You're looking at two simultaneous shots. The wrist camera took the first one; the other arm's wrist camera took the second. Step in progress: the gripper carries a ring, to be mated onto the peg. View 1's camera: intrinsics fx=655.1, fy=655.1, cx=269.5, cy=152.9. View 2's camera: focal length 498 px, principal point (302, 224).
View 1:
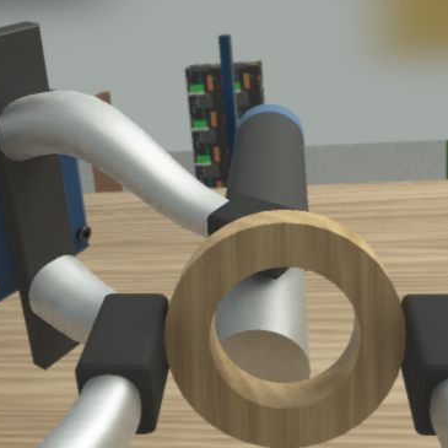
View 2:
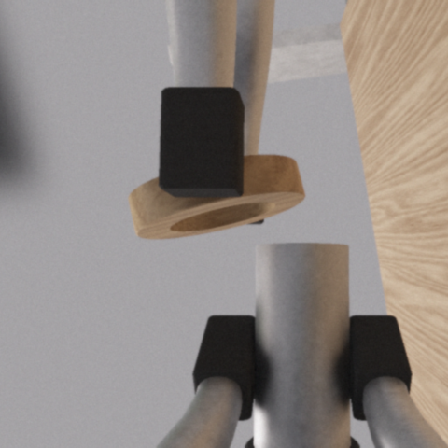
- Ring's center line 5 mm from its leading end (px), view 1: (284, 331)
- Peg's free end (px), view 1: (258, 371)

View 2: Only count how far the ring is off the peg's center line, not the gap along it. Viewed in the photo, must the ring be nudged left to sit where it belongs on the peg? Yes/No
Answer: No

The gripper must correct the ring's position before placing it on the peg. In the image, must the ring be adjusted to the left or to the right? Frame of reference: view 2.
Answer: To the right
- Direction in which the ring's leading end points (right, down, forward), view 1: [0.00, -0.17, 0.99]

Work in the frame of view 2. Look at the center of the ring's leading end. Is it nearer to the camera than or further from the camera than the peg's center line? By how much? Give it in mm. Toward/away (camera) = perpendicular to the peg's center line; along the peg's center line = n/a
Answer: Further, 6.0 mm

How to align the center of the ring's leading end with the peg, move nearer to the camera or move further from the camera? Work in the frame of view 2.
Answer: Nearer
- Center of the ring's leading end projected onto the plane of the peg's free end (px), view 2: (223, 247)

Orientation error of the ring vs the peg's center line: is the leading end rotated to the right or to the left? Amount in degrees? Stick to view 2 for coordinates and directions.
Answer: Right, 14.1°
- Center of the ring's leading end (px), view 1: (284, 318)
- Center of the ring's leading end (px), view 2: (223, 217)

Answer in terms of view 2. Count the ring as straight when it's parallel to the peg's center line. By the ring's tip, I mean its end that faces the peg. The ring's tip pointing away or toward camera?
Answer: toward

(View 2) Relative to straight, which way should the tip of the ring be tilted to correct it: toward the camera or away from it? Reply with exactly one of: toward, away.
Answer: away
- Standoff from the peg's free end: 6.2 mm
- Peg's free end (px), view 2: (302, 245)
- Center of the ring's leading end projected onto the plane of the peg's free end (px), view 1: (284, 294)

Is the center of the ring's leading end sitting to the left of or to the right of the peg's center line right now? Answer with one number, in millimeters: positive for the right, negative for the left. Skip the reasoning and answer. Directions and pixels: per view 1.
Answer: 4.1
